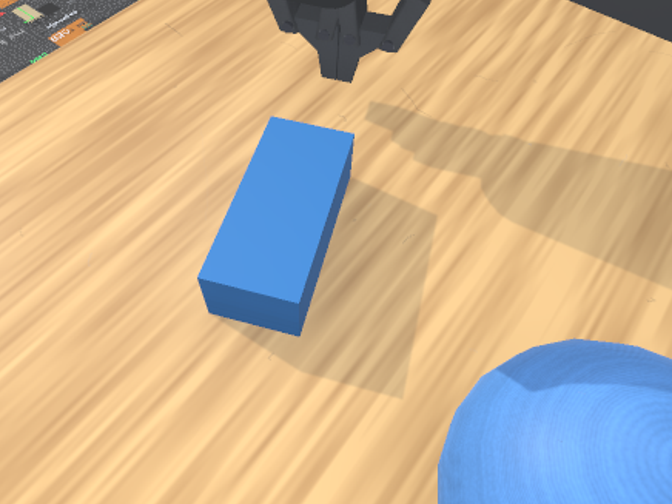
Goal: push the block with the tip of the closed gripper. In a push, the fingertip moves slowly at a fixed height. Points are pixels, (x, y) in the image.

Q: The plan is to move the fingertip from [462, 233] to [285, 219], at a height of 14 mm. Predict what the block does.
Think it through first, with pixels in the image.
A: In the image, it goes mostly left.
The center of mass is at [284, 220].
The push's line passes through the center of mass.
Pushing left, through the center of mass, slides it with almost no turn.
Answer: It slides along with almost no turn.
